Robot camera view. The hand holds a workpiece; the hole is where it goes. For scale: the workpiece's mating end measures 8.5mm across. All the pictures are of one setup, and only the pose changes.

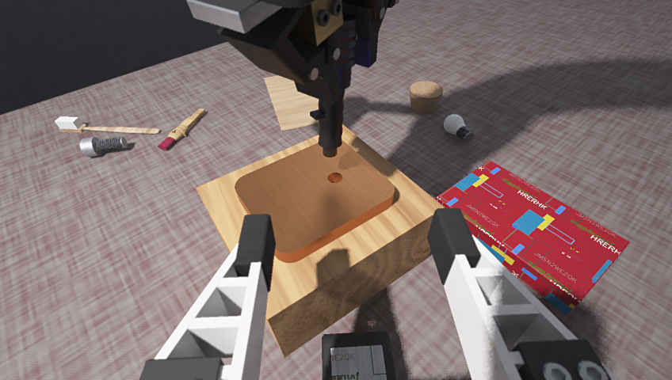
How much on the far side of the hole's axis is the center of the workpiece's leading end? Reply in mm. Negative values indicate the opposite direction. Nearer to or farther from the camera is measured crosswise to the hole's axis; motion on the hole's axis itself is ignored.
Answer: 2.1
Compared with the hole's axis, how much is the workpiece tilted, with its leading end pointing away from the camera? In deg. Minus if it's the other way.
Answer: -7.6
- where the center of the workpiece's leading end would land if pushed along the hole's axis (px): (331, 175)
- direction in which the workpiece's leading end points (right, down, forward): [-0.04, 0.78, 0.62]
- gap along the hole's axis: 17.6 mm

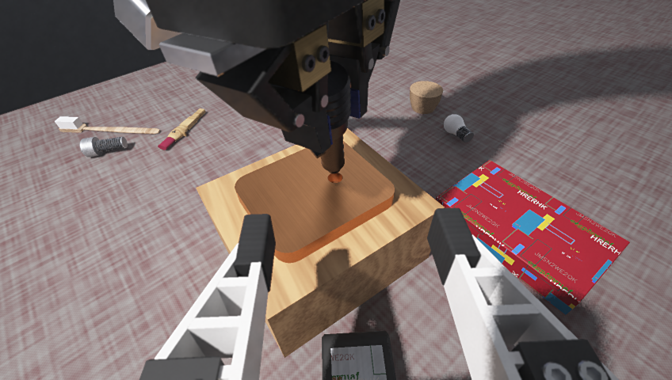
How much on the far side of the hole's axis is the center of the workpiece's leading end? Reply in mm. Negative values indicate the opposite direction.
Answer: 1.5
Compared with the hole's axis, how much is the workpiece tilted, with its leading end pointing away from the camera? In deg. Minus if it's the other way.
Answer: 16.7
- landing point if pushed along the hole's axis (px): (334, 176)
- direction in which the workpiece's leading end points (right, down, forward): [0.06, 0.45, 0.89]
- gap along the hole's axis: 6.7 mm

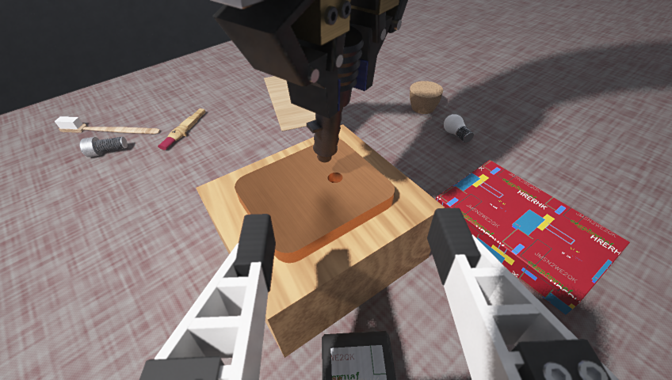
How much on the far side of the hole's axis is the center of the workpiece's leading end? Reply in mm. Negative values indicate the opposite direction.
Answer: 0.0
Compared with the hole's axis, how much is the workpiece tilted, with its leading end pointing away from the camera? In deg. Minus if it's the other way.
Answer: 5.3
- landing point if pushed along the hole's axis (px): (325, 178)
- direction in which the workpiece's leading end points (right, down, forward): [-0.10, 0.62, 0.78]
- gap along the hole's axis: 16.8 mm

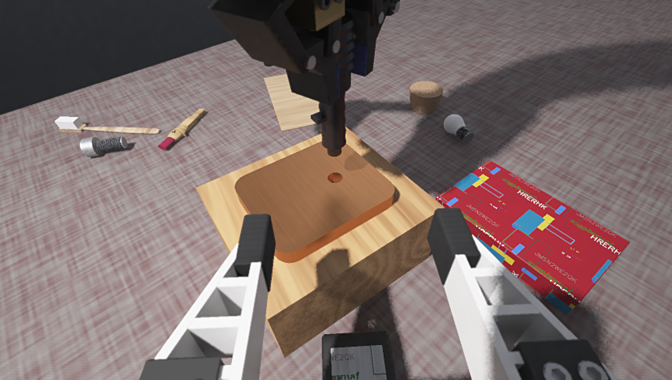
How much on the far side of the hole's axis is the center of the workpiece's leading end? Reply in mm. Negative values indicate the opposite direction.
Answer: -0.1
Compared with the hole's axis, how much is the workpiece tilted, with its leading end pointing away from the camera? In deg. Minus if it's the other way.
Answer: 0.0
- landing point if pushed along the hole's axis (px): (335, 177)
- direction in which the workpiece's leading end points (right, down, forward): [0.03, 0.69, 0.72]
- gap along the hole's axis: 20.4 mm

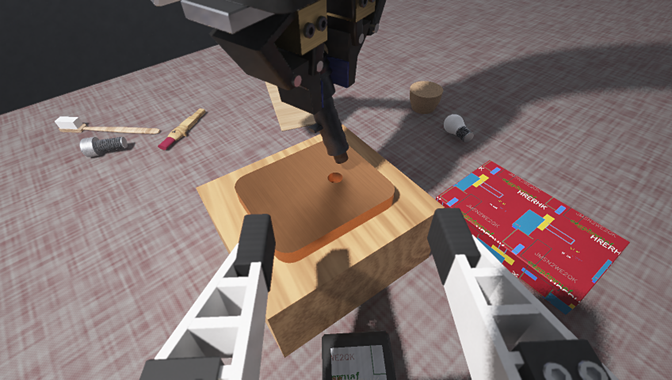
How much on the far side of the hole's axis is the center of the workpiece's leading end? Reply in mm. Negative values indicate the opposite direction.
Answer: 6.1
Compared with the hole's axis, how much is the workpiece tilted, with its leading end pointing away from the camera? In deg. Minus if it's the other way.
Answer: -10.9
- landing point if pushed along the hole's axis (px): (342, 170)
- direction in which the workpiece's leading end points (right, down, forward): [0.31, 0.77, 0.55]
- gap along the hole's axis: 8.9 mm

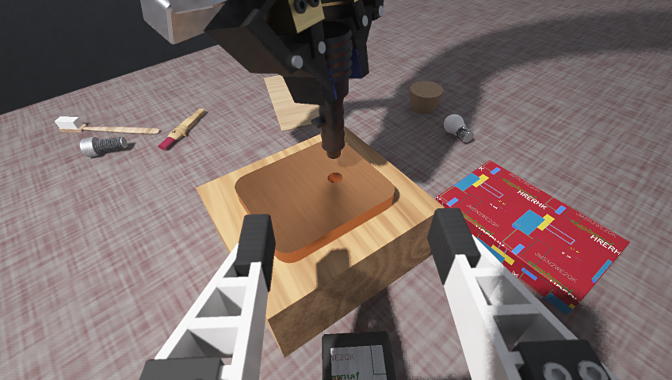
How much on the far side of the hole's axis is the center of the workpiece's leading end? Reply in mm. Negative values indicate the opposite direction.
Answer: 6.9
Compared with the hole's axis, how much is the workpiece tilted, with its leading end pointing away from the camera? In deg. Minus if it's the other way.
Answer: -0.6
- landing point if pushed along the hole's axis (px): (334, 170)
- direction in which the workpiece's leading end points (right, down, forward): [0.04, 0.70, 0.72]
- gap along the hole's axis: 12.7 mm

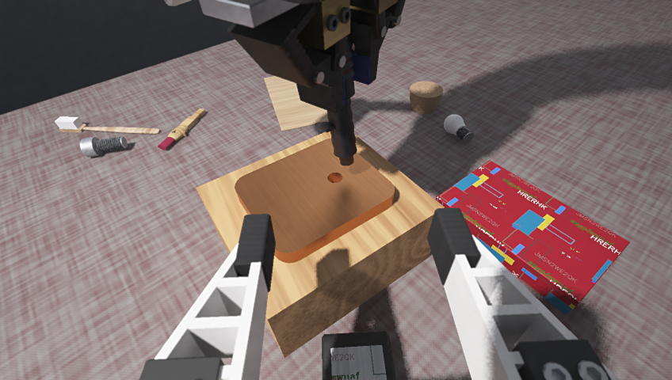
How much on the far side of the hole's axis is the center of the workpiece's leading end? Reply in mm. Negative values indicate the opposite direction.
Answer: 0.5
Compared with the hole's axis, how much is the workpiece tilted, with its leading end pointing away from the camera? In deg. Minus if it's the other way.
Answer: -8.2
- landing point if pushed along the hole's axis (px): (347, 176)
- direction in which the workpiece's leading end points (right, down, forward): [0.15, 0.78, 0.61]
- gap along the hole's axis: 12.1 mm

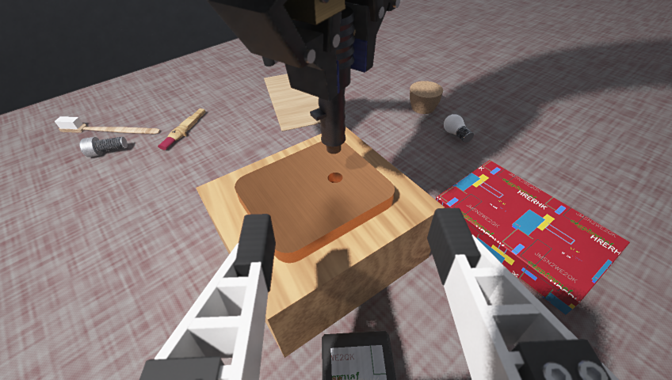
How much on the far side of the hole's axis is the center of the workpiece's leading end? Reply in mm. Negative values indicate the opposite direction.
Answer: 0.0
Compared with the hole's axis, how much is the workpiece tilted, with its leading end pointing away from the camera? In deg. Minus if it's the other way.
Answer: 0.0
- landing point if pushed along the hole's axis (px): (335, 177)
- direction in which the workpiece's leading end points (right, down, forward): [0.03, 0.69, 0.72]
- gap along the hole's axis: 22.4 mm
